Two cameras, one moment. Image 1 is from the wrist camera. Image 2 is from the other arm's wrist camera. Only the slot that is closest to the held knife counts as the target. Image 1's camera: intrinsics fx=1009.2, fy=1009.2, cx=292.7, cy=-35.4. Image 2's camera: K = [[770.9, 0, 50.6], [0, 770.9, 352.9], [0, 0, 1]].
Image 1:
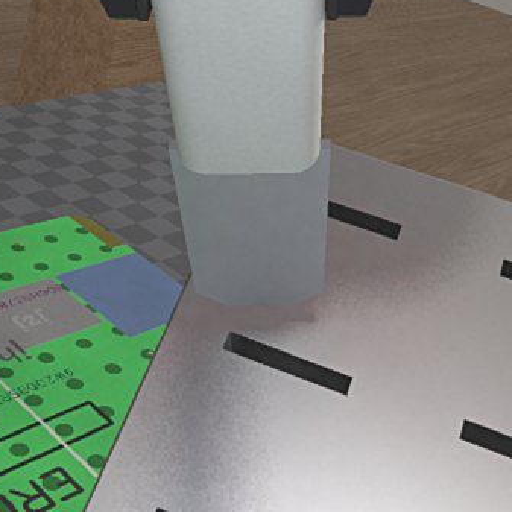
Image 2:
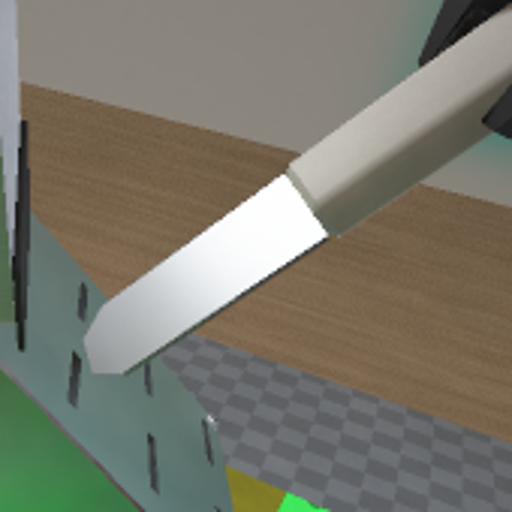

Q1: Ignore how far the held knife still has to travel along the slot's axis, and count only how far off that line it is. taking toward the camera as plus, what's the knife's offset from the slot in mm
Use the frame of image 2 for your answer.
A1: +9.4 mm

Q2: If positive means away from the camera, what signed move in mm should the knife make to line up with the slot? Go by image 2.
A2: +9.4 mm

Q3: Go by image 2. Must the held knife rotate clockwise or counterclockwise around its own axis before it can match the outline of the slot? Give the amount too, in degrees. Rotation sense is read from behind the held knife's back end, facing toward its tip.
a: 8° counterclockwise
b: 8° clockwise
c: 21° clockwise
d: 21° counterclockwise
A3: c

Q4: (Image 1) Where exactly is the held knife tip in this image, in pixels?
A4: [260, 304]

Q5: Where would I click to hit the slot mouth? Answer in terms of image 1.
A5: [287, 362]

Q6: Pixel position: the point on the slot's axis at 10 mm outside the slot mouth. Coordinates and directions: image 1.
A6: [286, 345]

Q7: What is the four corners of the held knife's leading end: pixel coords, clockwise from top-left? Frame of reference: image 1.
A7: [229, 302], [292, 301], [292, 305], [229, 306]

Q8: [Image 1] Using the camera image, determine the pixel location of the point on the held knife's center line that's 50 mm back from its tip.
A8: [252, 183]

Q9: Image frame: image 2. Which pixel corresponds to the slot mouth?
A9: [74, 378]

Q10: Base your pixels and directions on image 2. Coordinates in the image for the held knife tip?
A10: [88, 357]

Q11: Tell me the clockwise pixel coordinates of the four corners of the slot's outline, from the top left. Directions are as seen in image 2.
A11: [73, 349], [81, 359], [77, 410], [67, 400]

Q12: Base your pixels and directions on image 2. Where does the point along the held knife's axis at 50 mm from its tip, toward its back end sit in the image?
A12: [258, 238]

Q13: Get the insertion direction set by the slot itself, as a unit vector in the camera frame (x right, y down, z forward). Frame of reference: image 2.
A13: [-0.76, 0.54, 0.37]

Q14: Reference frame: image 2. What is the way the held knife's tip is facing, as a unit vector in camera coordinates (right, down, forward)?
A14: [-0.76, 0.54, 0.37]

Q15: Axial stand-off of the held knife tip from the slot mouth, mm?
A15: 9.9 mm

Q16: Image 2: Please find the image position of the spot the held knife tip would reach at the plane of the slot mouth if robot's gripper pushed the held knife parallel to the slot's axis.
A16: [58, 378]

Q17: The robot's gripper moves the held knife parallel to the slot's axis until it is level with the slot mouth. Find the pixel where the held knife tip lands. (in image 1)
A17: [261, 322]

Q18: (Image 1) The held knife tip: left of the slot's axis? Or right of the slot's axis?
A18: Left

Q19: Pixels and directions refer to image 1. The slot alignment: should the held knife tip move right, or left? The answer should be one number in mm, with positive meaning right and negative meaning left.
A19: 4.7
